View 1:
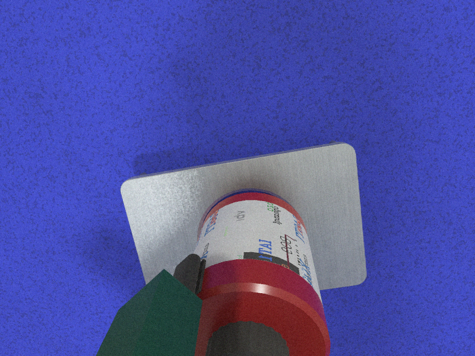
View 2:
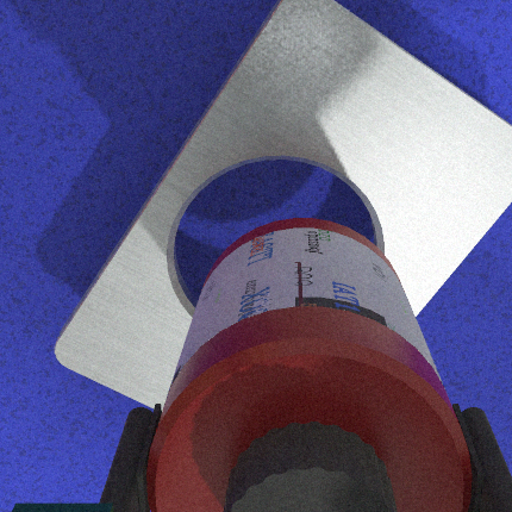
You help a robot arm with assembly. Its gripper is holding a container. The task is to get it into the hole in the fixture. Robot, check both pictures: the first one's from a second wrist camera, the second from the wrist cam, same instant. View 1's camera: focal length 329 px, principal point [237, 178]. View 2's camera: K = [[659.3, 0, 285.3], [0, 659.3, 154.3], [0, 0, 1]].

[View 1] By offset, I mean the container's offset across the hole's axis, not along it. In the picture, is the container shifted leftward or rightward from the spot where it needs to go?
It's shifted rightward.
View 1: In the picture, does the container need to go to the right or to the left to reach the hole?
It needs to go to the left.
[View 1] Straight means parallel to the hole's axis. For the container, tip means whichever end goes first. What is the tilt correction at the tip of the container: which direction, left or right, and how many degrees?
Left, 3°
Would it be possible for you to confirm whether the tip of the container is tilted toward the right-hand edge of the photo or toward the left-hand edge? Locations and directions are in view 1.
It is tilted toward the right-hand edge.
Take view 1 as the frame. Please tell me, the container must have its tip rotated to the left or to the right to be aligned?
To the left.
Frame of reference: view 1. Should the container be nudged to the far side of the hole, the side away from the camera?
Yes
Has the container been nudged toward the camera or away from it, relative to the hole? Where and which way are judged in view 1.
Toward it
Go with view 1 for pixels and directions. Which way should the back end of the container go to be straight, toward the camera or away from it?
Toward the camera, by 9°.
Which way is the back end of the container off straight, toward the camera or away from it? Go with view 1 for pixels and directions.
Away from the camera, by 9°.
